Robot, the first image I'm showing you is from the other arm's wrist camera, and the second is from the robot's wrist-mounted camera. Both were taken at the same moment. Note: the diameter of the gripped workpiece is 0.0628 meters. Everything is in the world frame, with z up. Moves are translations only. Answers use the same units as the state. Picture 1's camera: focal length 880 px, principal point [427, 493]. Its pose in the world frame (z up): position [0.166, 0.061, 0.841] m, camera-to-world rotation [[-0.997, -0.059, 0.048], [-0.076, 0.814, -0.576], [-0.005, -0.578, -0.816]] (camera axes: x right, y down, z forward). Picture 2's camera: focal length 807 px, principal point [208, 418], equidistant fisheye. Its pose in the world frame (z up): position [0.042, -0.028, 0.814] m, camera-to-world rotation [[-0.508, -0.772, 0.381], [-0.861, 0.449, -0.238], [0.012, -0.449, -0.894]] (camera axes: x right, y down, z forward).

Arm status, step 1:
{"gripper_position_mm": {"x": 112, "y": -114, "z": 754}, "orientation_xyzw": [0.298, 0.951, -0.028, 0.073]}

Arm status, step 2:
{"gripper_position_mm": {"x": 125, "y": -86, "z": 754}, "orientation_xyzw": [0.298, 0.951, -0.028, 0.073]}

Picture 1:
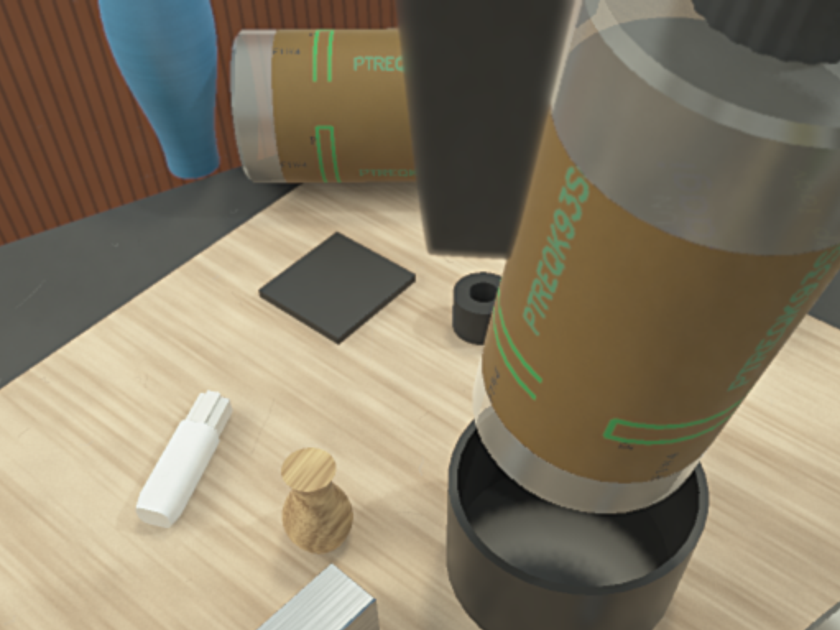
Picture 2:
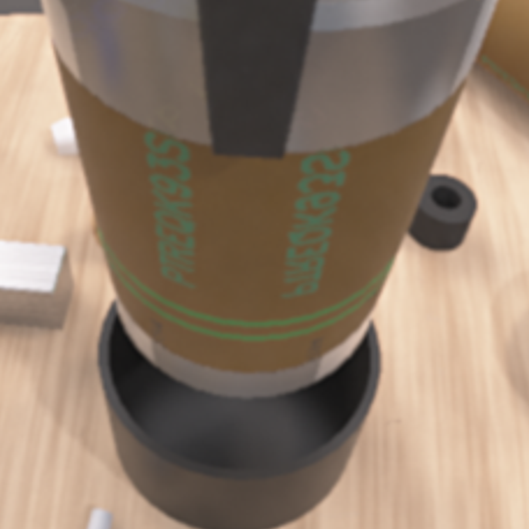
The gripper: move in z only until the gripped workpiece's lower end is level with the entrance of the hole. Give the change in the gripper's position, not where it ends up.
{"x": 0, "y": 0, "z": -29}
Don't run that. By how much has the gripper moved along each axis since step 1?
{"x": 13, "y": 28, "z": 0}
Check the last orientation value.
[0.298, 0.951, -0.028, 0.073]
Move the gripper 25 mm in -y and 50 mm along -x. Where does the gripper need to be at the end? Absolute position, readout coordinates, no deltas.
{"x": 75, "y": -111, "z": 754}
